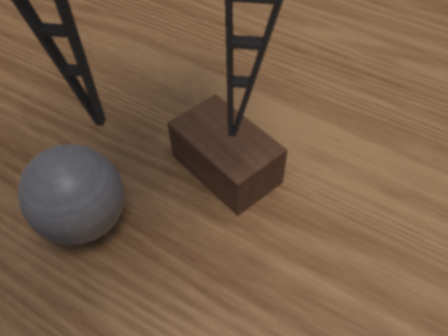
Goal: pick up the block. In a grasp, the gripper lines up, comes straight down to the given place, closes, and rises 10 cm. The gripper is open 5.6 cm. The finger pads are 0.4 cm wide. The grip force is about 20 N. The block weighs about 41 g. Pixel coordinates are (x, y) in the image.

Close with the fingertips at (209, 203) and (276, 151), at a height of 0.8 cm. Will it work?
Yes
